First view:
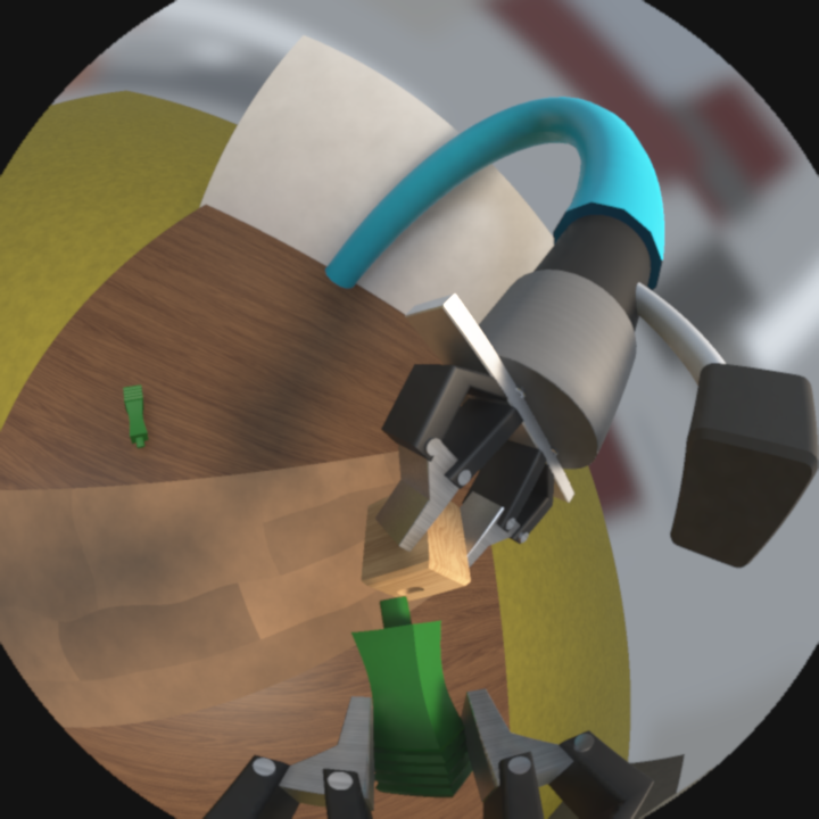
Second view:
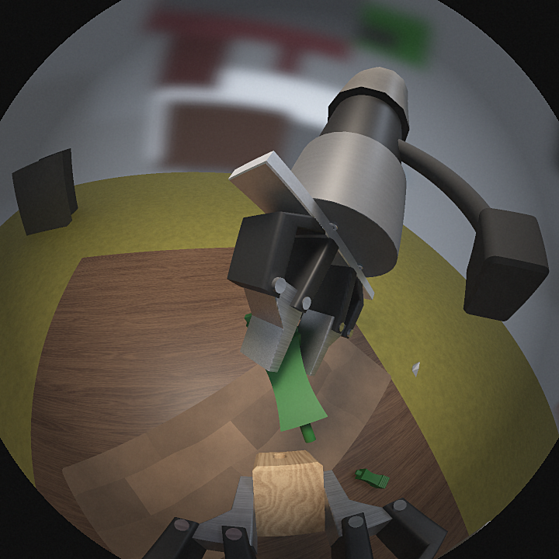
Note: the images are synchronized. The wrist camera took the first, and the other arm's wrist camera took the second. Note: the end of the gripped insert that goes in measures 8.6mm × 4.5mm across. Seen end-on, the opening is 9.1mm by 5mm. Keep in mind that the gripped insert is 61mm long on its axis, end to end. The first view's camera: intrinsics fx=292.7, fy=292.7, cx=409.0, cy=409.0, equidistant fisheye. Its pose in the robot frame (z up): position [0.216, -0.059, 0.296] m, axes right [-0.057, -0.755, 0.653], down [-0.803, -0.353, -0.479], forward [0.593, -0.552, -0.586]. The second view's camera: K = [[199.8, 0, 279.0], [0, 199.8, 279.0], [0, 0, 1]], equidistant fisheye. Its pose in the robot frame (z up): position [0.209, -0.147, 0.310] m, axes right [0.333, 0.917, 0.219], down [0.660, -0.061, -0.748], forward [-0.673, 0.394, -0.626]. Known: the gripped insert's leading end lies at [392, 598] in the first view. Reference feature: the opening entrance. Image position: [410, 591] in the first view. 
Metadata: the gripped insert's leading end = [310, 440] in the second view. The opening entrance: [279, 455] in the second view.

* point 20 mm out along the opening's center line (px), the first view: [411, 647]
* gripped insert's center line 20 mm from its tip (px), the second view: [295, 398]
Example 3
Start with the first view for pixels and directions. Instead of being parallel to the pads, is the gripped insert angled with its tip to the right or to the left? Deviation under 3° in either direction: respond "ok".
left
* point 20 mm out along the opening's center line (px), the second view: [277, 413]
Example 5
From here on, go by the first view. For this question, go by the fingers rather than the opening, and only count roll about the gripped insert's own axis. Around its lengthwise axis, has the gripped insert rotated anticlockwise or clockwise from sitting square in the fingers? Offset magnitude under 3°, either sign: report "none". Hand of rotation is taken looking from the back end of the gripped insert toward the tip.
anticlockwise
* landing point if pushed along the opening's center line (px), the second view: [311, 454]
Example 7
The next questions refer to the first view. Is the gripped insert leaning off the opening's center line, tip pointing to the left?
yes
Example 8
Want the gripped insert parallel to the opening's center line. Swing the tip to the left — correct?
no
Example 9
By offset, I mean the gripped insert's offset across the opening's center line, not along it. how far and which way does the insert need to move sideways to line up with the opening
5.4 mm right
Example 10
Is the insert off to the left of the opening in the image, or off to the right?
It's off to the left.
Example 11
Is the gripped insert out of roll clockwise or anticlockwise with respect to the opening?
clockwise
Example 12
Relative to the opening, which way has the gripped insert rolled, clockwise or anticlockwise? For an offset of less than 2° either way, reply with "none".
clockwise
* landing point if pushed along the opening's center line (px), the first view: [393, 578]
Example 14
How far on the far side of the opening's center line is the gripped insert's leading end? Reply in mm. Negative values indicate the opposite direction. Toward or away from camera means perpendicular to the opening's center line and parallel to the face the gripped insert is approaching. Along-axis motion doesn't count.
-12.0
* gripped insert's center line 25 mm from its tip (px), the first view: [407, 679]
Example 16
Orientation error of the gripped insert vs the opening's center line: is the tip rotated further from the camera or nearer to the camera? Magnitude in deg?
nearer, 11°
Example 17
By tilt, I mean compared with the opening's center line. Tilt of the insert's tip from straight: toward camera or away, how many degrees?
Toward, 11°
